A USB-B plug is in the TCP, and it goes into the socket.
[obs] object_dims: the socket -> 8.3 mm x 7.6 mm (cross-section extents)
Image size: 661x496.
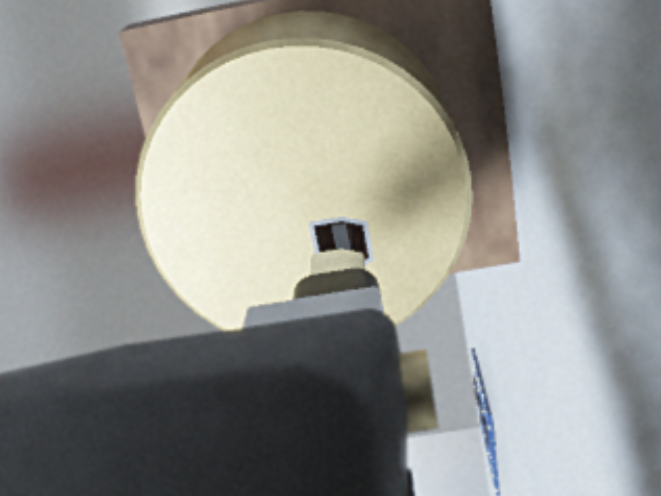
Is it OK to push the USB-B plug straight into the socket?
Yes. It's lined up and straight, so slide it straight in.
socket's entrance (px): (342,245)
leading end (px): (341,273)
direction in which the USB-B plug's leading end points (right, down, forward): [-0.01, -0.42, 0.91]
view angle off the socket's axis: 25°
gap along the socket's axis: 9.6 mm
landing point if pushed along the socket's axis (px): (341,245)
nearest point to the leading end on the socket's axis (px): (342,273)
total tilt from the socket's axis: 0°
